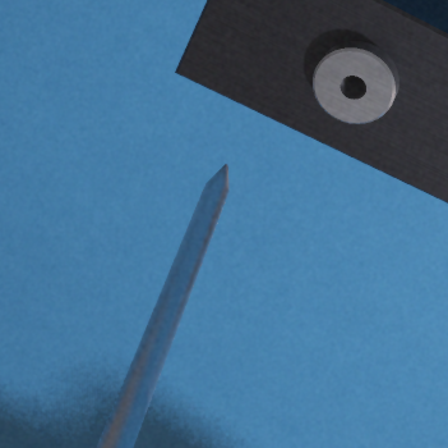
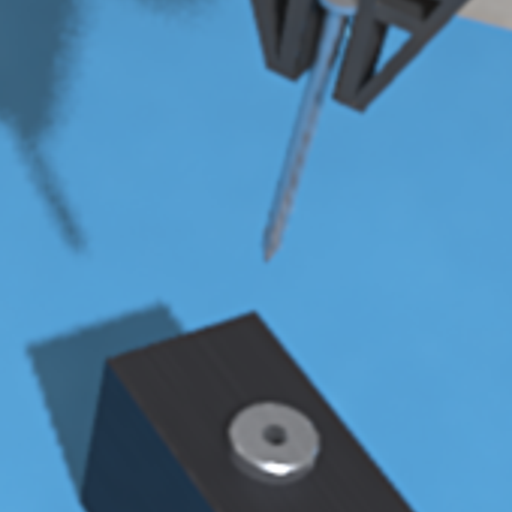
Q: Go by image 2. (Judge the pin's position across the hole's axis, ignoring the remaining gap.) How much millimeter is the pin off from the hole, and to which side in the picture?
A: 7.4 mm to the left

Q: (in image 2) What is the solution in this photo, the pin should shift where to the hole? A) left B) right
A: B

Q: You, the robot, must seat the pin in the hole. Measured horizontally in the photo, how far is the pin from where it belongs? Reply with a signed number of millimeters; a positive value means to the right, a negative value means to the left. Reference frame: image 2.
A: -7.4 mm

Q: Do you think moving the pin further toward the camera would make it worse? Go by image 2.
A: No

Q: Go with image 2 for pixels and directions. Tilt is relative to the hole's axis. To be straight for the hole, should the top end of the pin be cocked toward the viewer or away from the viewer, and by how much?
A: Away from the viewer, 12°

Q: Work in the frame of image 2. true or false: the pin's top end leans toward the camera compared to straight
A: true

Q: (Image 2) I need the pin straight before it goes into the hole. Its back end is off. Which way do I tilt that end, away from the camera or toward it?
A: Away from the camera.
